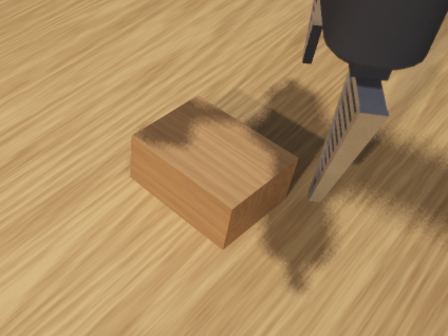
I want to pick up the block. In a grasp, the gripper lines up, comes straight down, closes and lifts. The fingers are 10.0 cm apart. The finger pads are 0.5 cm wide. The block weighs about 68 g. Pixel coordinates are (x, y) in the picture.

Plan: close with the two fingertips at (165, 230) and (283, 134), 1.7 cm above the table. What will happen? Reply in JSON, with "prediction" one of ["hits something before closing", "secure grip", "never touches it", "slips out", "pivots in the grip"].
{"prediction": "secure grip"}
